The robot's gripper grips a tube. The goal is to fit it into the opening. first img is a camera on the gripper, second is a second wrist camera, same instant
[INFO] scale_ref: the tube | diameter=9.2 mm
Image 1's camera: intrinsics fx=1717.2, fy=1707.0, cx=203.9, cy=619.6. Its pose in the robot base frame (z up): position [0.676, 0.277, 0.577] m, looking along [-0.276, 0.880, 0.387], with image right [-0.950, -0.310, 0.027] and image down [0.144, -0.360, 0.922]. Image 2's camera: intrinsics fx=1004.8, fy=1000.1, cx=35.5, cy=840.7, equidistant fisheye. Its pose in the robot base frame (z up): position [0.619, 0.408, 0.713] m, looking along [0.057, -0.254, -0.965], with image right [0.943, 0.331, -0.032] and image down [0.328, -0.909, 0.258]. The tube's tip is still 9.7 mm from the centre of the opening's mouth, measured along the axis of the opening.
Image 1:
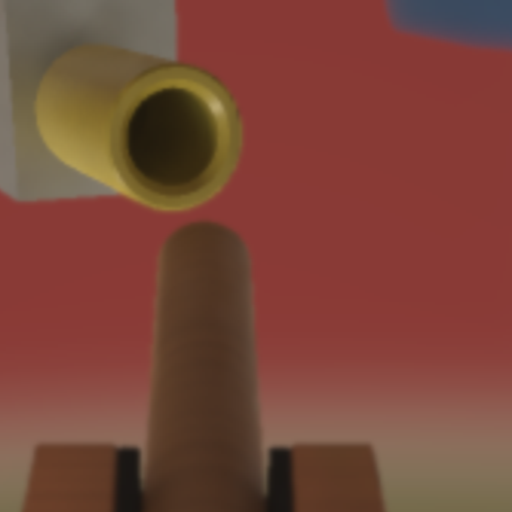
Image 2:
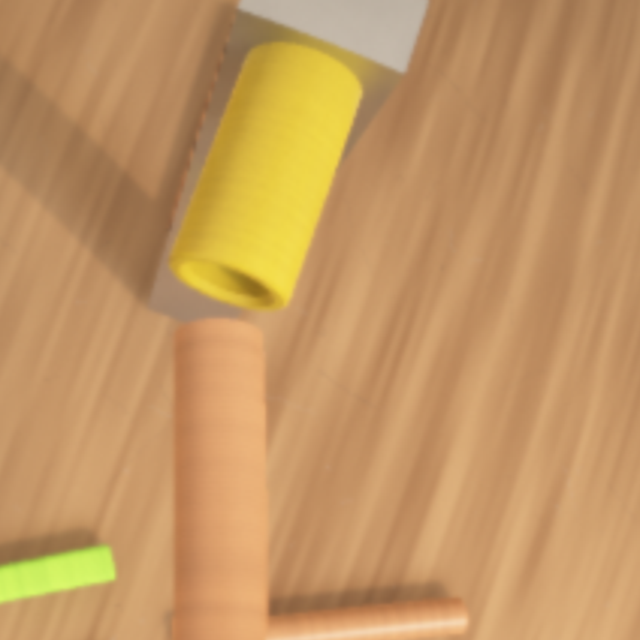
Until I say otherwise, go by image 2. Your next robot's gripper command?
Swing the tube's rear end 19 degrees to the left and 9 degrees away from the viewer, pivoting on its tip. Move the tube 1.0 mm to the left and 11.1 mm away from the viewer. Then slide it straight in.
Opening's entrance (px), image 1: (175, 138)
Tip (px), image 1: (204, 266)
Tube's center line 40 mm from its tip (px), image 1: (204, 450)
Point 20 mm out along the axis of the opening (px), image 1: (241, 162)
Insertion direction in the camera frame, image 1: [-0.31, -0.36, 0.88]
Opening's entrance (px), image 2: (227, 284)
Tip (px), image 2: (218, 336)
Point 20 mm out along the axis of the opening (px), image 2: (170, 438)
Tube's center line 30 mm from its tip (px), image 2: (219, 618)
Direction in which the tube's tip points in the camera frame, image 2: [0.02, -1.00, -0.09]
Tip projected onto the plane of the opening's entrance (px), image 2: (247, 257)
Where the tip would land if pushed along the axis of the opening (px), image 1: (175, 249)
